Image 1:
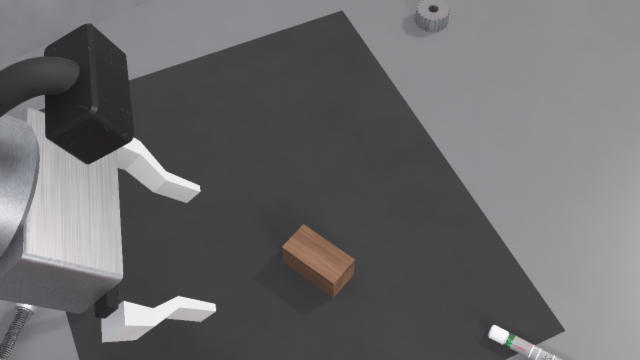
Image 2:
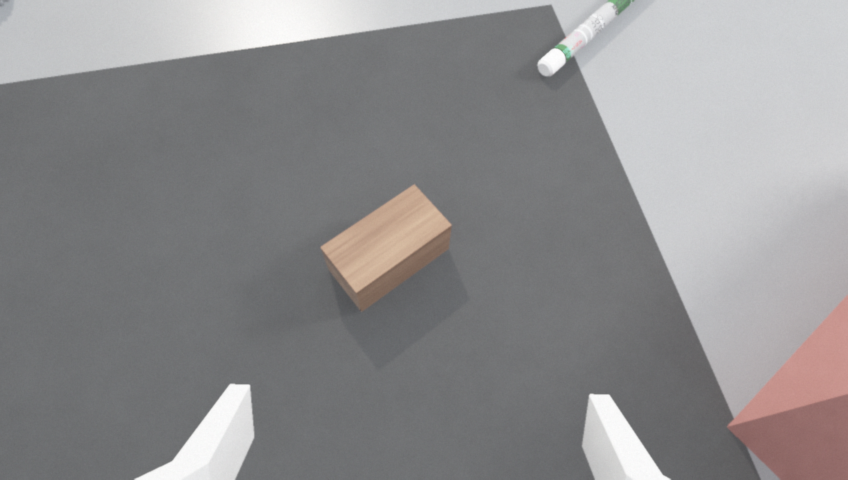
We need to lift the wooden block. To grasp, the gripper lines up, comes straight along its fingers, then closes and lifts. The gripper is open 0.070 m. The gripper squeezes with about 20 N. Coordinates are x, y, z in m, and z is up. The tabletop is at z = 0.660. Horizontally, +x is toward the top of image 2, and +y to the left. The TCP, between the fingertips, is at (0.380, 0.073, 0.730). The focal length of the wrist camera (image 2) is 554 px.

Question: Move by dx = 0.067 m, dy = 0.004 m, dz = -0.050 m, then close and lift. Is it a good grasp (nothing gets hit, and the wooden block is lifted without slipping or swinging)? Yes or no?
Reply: No

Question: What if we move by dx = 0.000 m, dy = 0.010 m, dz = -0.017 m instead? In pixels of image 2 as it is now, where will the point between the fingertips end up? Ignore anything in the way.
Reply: (378, 427)

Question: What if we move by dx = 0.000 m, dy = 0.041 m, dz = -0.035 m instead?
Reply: (264, 436)

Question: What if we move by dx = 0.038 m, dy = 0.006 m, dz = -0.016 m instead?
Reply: (395, 279)

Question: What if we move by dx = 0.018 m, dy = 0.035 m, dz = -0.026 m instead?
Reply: (287, 362)

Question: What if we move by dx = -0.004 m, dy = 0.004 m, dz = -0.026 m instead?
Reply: (402, 448)
